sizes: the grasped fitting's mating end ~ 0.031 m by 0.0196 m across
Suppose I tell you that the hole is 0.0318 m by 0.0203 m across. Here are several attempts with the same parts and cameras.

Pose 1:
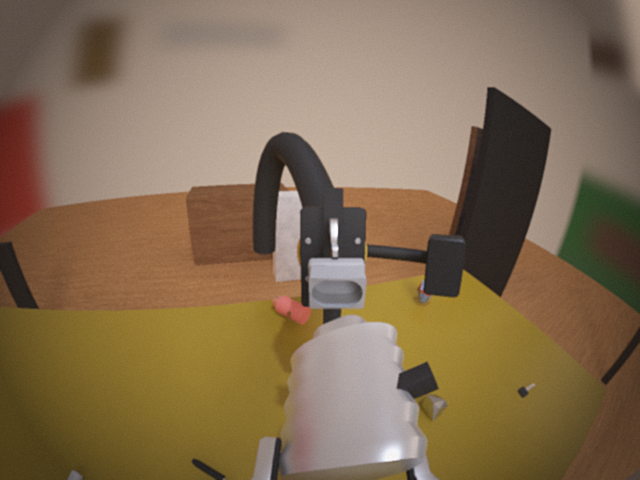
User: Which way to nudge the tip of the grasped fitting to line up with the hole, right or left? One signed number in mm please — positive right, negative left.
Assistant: -0.6
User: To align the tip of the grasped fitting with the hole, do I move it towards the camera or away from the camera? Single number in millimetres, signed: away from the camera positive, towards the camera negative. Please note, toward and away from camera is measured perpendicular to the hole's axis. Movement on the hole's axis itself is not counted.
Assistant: -5.4
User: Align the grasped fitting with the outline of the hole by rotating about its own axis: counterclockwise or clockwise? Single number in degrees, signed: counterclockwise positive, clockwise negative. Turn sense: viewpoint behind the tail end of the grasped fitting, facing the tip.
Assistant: -30
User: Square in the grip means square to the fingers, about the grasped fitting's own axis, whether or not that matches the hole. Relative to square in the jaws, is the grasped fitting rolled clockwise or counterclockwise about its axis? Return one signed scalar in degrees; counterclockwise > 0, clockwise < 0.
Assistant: +30

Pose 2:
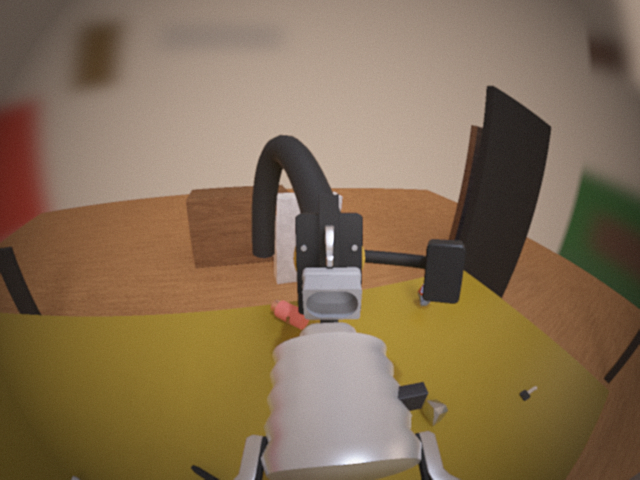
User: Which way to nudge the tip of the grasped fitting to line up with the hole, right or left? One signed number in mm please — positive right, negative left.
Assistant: +2.6
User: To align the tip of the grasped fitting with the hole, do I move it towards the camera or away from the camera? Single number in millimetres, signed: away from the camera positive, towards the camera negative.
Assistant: -5.0
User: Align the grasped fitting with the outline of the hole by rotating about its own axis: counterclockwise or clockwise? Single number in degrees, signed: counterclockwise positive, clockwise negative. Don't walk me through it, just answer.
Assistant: +1
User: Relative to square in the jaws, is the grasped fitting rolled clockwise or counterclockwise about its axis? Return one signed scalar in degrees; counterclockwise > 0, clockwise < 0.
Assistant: 0

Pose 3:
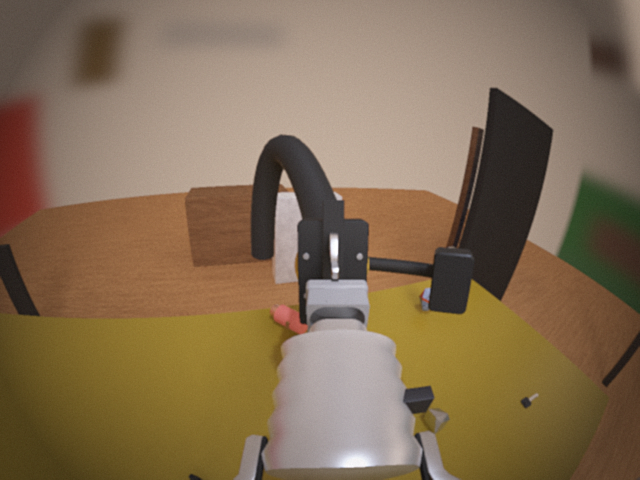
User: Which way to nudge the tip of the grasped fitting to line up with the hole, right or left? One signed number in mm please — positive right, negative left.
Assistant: 0.0
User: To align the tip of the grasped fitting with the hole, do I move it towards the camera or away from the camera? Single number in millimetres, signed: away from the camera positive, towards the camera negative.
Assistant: 0.0
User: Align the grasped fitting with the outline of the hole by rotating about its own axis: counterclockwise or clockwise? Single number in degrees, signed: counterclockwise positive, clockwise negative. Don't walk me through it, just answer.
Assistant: 0
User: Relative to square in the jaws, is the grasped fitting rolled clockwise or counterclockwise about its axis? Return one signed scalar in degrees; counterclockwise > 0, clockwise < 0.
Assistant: 0

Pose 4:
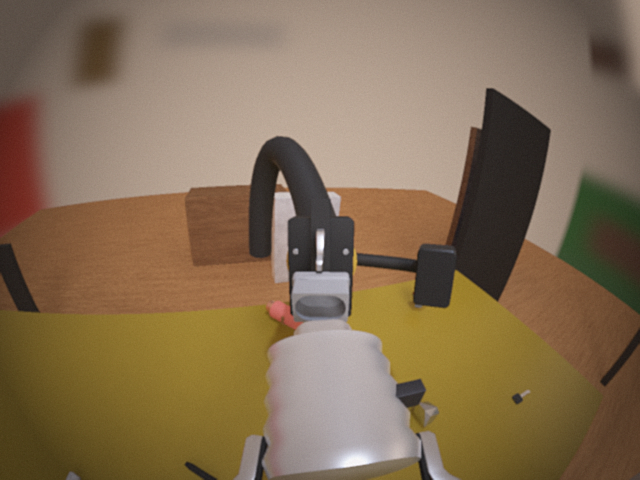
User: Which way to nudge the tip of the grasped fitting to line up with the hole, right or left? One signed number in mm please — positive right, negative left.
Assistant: -1.7
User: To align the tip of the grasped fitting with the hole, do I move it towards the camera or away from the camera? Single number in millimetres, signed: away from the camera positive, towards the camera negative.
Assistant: +2.2
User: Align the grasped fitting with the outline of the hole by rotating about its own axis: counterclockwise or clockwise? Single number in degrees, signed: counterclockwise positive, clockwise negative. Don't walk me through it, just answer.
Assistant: 0
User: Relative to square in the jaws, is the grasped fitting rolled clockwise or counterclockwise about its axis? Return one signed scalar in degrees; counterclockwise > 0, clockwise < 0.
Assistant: 0

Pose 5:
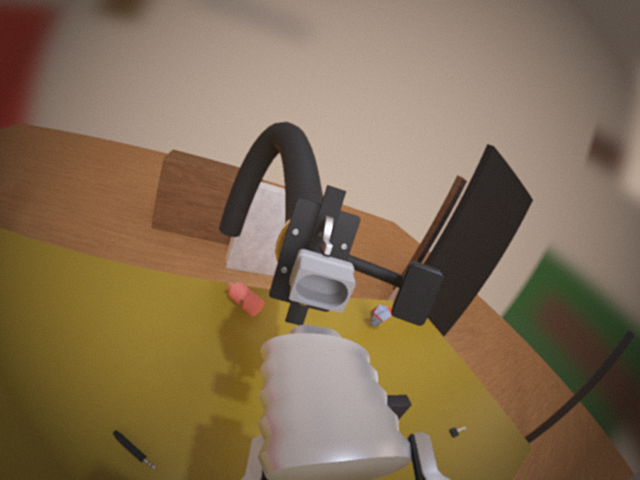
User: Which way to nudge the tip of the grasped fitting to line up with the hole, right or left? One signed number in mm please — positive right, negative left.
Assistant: +5.6
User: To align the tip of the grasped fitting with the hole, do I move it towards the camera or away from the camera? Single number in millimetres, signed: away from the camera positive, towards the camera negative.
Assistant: -16.2
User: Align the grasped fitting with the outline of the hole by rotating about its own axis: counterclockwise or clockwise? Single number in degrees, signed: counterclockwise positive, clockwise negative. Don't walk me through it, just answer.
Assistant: +1
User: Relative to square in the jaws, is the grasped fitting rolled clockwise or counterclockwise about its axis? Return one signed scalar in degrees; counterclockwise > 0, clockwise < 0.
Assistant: -19
